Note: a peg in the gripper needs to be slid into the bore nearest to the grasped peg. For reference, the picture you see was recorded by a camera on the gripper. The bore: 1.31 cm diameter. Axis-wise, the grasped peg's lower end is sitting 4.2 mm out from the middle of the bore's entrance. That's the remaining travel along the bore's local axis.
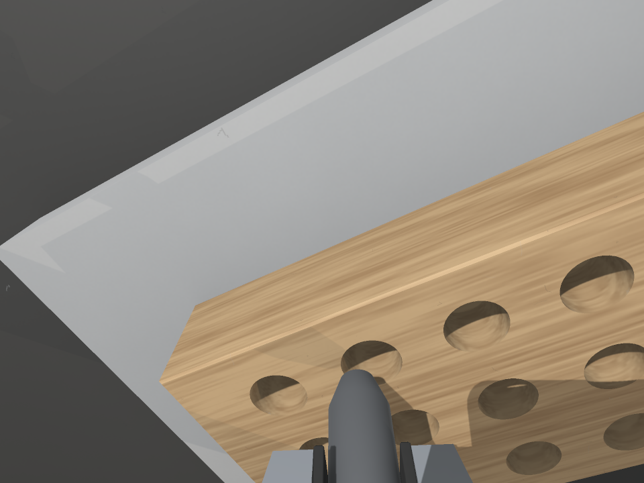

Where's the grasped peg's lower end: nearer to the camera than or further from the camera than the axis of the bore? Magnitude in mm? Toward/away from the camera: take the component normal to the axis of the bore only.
0.6 mm further

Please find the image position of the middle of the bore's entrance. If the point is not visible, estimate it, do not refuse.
[371, 363]

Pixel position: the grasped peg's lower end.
[357, 381]

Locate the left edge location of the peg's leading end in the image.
[340, 383]

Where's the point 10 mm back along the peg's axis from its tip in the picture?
[360, 423]

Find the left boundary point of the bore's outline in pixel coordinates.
[340, 365]

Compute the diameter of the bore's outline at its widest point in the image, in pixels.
62

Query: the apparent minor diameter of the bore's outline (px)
45

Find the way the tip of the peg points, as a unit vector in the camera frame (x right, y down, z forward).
[0.02, -0.48, 0.88]

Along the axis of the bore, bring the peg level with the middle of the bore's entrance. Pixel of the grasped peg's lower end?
[356, 366]

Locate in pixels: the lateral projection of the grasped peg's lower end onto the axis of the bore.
[372, 379]
